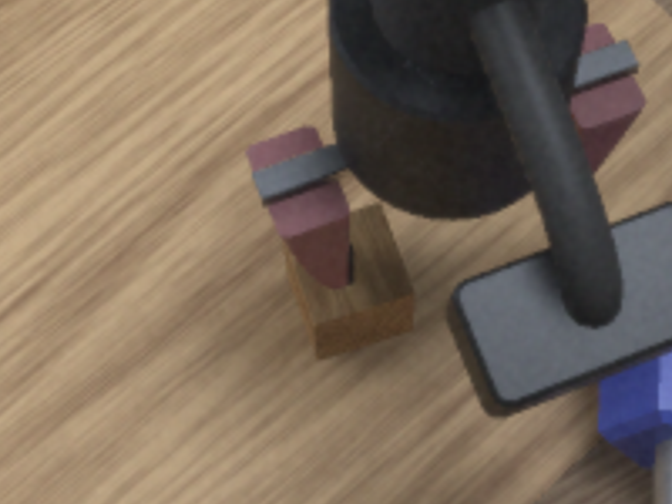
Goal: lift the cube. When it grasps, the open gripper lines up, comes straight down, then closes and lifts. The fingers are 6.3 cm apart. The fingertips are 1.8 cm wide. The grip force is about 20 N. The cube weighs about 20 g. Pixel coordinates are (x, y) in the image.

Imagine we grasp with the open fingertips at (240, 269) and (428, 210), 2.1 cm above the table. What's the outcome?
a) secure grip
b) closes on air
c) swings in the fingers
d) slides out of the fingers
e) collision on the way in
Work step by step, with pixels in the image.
Way in: clear.
The fingers overlap it by 1.2 cm from their tips.
Width at the pads: 3.2 cm
Once gripped, the pads press on it head-on.
Weight: about 20 g
Center of mass: (348, 282), 1.2 cm horizontally from the middle of where it's gripped
The pads can hold that.
Answer: a
